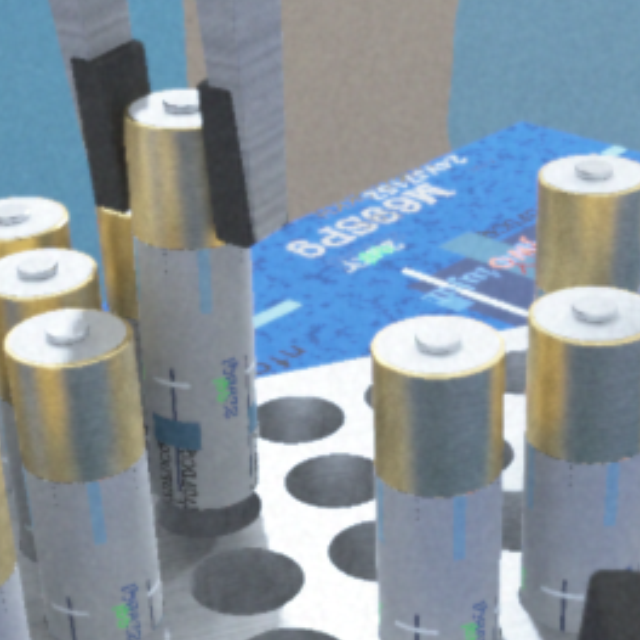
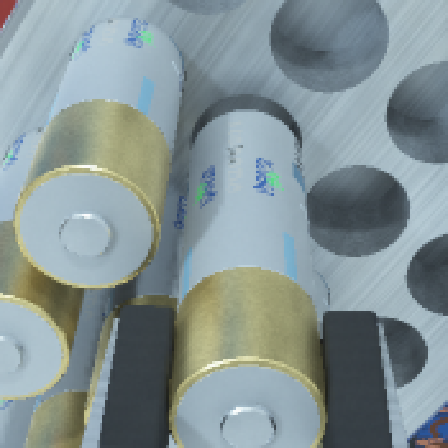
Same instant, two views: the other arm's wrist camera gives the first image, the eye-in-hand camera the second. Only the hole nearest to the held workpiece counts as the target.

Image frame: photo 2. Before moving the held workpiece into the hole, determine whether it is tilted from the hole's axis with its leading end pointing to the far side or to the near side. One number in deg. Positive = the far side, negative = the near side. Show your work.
If it were straight, the held workpiece would be seen about 29° from end-on
It's seen about 27° from end-on
Its back end leans 29 - 27 = 2° to the near side, so its leading end points to the far side
Final answer: 2

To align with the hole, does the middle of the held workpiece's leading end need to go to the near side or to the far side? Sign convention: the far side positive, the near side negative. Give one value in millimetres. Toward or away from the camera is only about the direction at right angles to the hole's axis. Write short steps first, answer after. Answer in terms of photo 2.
Photo 2: leading end at (246, 159), hole at (246, 145)
Photo 1: leading end at (205, 482), hole at (208, 507)
Let g be the gap along the axis, d the offset away from photo 2's camera, and s the offset to the right in photo 2
s ≈ 0.0 mm
In photo 2 it looks 2.4 mm out along the axis: 0.47 g + 0.88 d = 2.4
In photo 1 it looks 4.3 mm out along the axis: 0.85 g - 0.38 d - 0.37 s = 4.3
Solving: g = 5.1 mm, d = 0.0 mm
Final answer: 0.0
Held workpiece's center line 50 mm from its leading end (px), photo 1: (189, 202)
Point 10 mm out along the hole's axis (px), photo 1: (203, 457)
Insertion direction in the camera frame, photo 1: [0.06, 0.85, 0.53]
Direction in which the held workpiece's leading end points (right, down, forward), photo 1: [0.03, 0.85, 0.53]
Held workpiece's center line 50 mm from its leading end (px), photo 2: (247, 343)
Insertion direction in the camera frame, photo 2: [0.01, -0.57, 0.83]
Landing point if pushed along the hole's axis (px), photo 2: (246, 145)
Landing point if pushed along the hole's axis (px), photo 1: (208, 507)
